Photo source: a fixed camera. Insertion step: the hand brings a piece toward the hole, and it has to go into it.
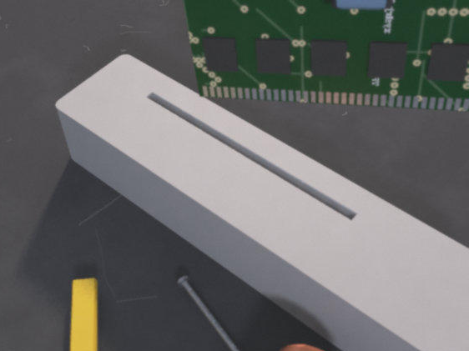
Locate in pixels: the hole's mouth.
[243, 150]
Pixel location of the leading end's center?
[352, 103]
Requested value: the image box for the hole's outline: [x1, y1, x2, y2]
[148, 93, 354, 218]
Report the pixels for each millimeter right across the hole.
3.0
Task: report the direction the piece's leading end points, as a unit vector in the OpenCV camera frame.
[0.14, 0.68, 0.72]
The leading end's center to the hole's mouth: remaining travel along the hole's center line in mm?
37.3 mm
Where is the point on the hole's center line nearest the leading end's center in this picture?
[245, 62]
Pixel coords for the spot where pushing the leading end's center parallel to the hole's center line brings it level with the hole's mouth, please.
[333, 190]
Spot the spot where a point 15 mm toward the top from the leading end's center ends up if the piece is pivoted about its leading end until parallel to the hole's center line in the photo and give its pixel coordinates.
[362, 59]
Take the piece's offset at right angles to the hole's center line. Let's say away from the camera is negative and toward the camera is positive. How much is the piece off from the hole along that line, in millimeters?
+12.5 mm
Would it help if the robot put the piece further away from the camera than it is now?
Yes
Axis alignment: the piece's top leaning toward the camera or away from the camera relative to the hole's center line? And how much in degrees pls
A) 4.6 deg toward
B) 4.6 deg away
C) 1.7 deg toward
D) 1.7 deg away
B
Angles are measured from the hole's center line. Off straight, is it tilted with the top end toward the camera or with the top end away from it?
Top away
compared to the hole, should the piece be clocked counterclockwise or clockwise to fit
clockwise
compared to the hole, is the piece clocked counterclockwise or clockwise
counterclockwise
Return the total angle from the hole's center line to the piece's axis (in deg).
8.2
